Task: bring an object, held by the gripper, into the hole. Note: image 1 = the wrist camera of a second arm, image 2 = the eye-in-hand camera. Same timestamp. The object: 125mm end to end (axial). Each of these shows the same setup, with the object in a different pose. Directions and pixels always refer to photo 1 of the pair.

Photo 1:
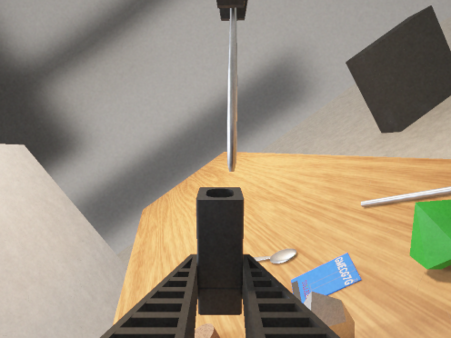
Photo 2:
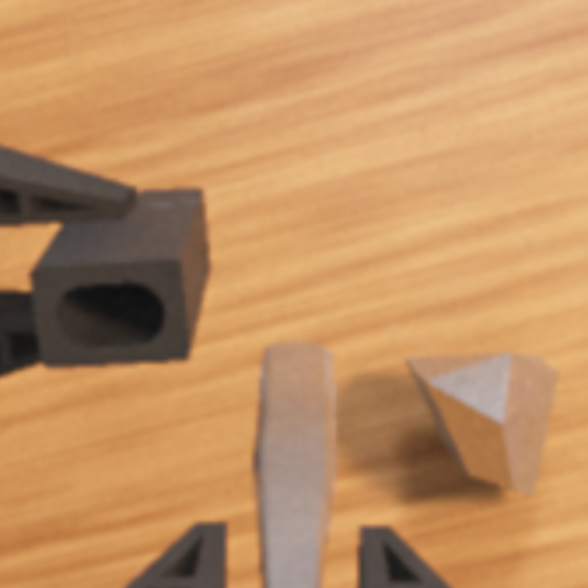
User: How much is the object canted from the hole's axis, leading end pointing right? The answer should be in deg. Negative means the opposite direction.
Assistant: 0
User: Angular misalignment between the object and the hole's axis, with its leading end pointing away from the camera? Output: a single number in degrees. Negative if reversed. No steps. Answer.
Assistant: 0
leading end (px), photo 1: (231, 170)
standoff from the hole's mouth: 5 mm

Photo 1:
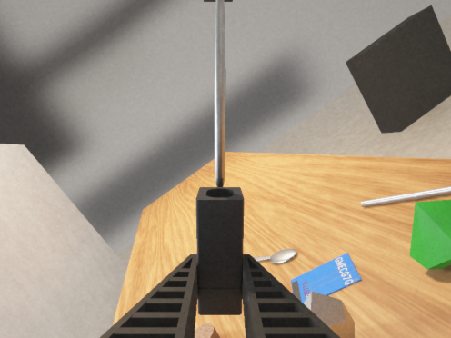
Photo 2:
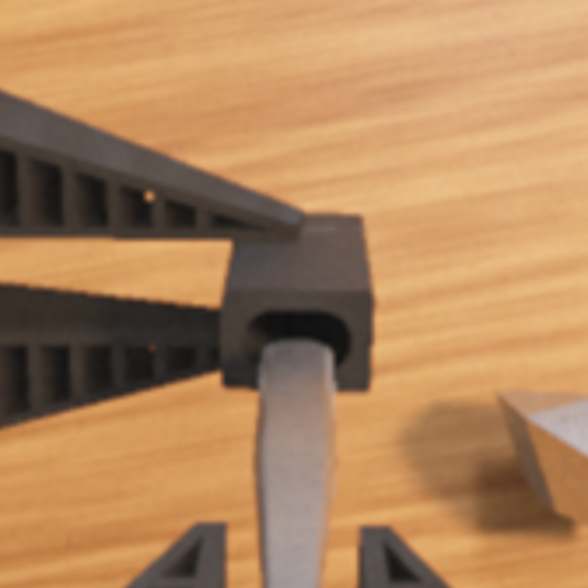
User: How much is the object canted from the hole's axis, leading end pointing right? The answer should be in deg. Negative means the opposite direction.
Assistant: 0
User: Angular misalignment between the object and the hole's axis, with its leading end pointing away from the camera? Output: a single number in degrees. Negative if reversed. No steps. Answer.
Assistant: 0
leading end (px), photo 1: (220, 185)
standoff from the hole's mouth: 3 mm

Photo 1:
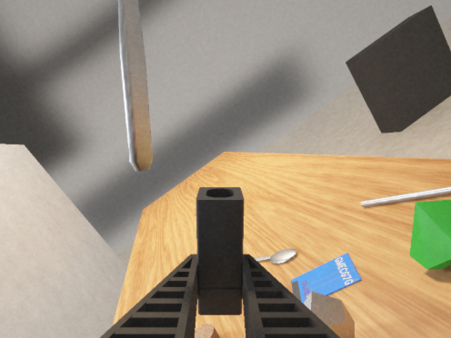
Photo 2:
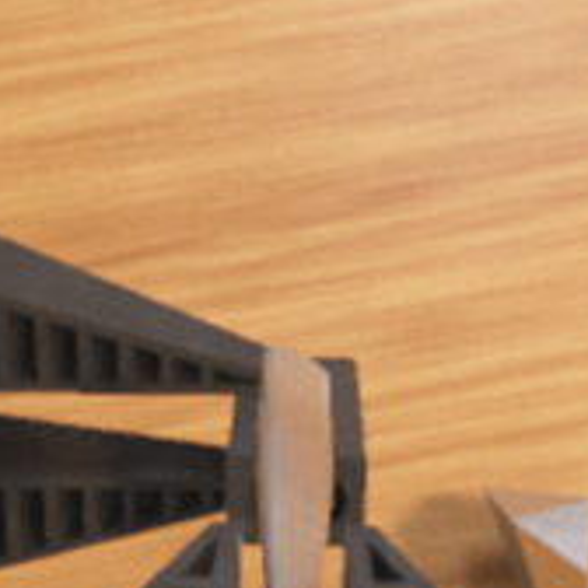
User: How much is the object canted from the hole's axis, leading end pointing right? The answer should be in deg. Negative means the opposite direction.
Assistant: +1
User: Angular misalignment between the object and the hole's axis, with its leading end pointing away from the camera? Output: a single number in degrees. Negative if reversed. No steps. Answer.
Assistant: 0
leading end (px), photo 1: (142, 170)
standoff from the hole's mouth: 9 mm

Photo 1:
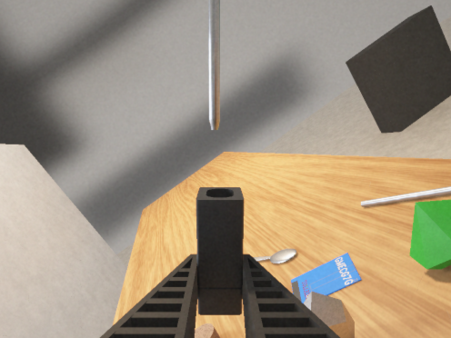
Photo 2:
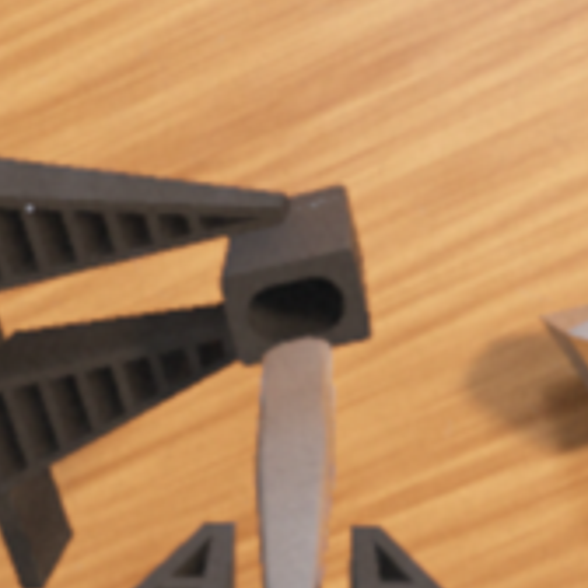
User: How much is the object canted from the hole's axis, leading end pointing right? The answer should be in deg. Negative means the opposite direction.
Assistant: 0
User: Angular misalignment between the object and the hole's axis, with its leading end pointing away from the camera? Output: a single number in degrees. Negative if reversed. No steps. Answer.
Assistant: 0
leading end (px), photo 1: (214, 129)
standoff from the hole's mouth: 25 mm

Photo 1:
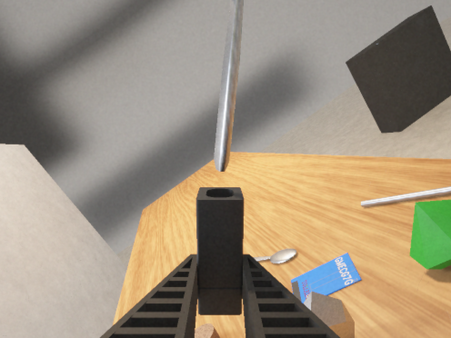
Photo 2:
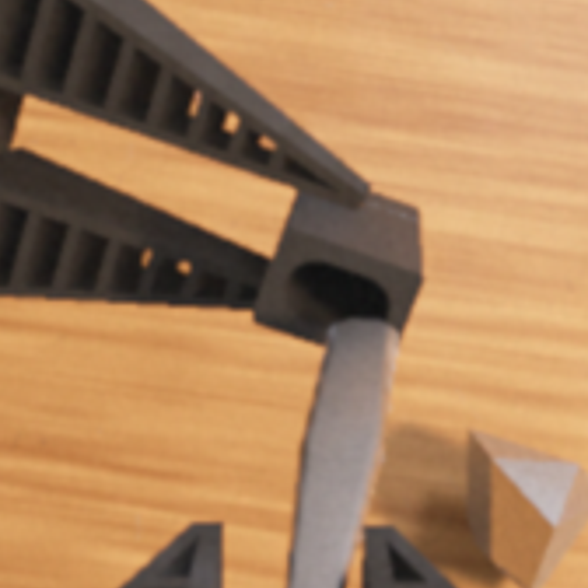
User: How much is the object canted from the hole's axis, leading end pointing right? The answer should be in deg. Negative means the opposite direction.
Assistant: -6
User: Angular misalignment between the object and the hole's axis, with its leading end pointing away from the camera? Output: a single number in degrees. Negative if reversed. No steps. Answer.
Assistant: +1
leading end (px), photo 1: (220, 170)
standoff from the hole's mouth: 8 mm
